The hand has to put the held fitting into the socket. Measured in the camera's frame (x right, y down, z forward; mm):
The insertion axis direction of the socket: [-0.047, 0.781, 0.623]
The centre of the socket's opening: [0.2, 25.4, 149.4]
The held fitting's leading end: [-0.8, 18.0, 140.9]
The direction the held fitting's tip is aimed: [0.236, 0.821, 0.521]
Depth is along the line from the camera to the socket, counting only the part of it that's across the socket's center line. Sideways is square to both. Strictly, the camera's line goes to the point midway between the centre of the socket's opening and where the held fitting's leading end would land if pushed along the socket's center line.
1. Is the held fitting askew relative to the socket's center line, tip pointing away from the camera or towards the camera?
towards

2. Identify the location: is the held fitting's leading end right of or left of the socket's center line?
left

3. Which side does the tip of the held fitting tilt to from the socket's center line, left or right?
right

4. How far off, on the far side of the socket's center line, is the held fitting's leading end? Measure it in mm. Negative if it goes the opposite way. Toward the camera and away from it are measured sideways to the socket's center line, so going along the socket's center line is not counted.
-2.1
